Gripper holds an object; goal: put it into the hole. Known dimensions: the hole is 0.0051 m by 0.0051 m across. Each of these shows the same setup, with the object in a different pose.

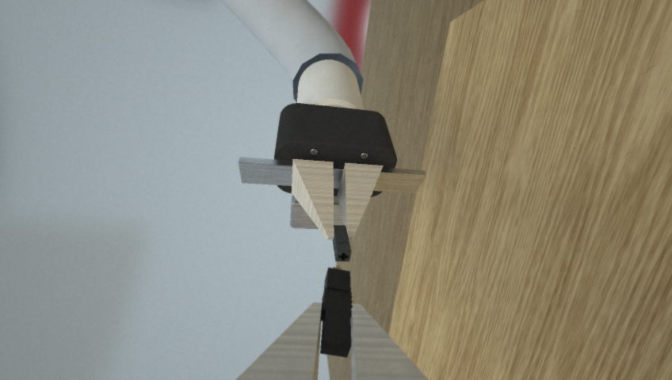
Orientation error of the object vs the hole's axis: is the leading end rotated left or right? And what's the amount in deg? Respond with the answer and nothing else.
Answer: 7° right
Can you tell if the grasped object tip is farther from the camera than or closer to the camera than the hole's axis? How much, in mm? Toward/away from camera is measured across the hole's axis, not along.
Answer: 3.4 mm closer
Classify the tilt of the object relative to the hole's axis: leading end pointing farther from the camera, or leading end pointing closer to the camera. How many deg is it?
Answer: 6° farther
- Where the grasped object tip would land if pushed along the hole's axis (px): (335, 253)

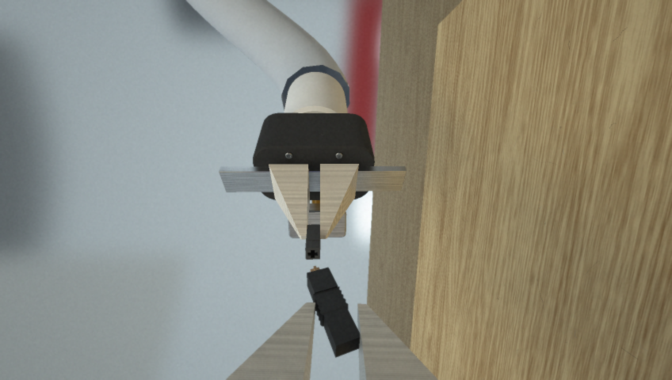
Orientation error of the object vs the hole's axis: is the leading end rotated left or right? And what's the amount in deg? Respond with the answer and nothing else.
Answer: 18° left
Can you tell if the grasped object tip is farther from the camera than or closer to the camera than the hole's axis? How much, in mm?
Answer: 1.1 mm closer
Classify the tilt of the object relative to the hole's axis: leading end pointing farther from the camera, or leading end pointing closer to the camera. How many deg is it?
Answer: 1° closer
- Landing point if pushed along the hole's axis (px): (315, 252)

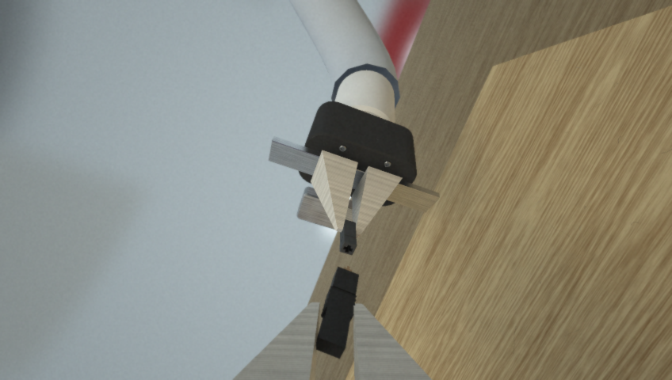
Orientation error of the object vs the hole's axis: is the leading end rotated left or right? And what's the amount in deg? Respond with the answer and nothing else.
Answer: 9° right
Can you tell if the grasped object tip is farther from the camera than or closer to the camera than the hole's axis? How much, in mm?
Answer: 4.2 mm closer
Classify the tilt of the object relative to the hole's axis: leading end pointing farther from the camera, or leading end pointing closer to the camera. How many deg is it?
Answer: 4° farther
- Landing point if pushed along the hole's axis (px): (347, 243)

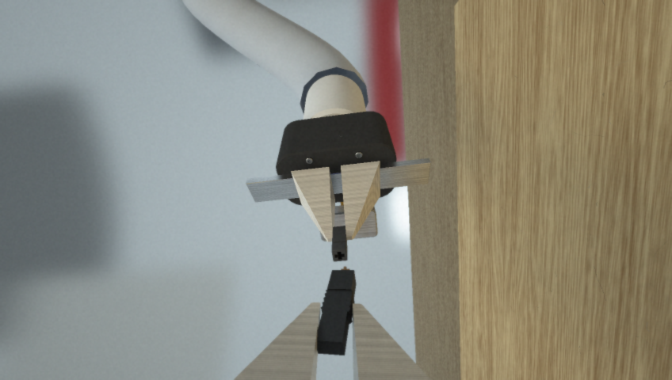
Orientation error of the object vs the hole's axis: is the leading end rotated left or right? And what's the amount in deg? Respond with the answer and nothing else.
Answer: 9° right
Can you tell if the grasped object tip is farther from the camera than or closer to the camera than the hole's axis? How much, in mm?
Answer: 0.3 mm closer
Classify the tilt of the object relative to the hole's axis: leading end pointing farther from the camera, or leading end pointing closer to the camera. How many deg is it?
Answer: 1° farther
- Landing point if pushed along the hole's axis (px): (345, 255)
